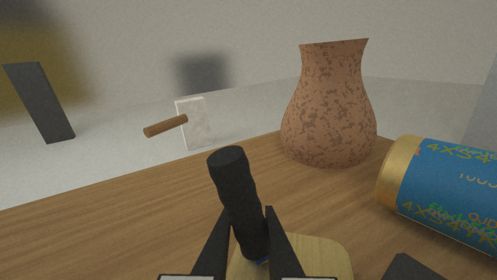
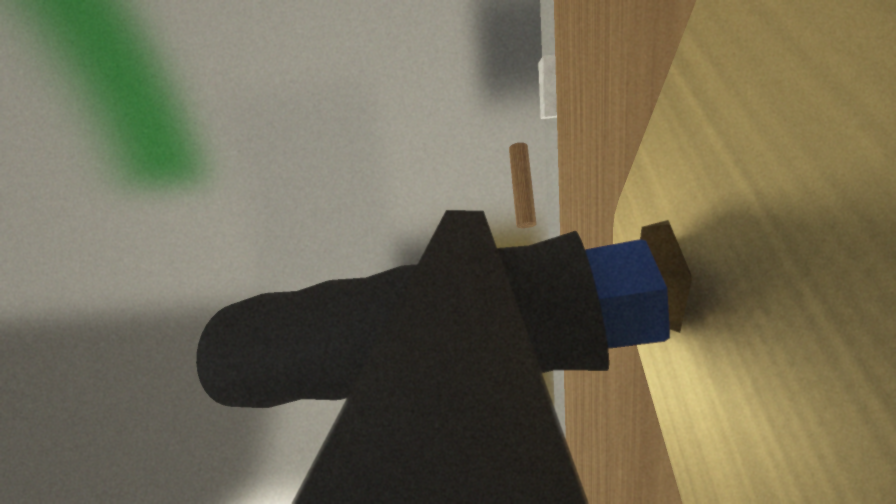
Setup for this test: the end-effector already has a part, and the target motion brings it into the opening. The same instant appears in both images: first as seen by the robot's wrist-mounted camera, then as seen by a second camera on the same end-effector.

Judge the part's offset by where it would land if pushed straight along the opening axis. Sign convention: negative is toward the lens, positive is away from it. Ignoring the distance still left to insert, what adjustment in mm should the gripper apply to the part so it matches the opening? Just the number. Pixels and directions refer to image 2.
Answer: 1

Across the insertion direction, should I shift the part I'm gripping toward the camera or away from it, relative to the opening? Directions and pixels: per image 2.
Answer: I should shift it away from the camera.

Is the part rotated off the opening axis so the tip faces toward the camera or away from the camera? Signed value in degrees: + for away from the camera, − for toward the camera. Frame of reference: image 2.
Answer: -7

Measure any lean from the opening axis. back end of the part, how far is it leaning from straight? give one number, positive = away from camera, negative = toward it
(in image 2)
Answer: +7°

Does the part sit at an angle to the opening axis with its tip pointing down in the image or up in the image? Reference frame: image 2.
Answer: Up

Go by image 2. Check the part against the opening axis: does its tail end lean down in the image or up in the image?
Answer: Down

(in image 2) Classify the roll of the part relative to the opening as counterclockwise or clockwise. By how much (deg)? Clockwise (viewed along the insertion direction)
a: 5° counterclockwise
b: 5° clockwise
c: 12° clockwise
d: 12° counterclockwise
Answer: a

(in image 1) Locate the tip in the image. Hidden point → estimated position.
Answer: (259, 253)

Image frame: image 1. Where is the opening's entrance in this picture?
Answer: (260, 252)

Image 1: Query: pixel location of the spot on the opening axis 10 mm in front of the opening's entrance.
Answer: (258, 238)

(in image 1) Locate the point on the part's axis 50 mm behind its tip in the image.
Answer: (231, 173)

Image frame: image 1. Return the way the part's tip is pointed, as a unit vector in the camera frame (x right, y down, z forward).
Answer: [0.25, 0.88, 0.40]

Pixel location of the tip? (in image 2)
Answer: (649, 288)

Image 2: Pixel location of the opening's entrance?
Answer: (659, 275)

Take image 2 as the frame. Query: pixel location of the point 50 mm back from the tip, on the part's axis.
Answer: (289, 344)

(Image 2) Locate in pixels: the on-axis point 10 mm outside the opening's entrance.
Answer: (572, 280)

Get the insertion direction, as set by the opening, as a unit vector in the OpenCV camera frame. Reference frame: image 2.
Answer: [0.99, -0.08, -0.12]

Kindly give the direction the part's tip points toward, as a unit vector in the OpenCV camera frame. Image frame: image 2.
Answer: [0.95, -0.19, -0.24]

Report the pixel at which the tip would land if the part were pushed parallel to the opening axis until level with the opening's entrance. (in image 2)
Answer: (663, 287)

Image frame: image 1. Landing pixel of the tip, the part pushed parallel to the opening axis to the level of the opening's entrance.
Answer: (259, 255)
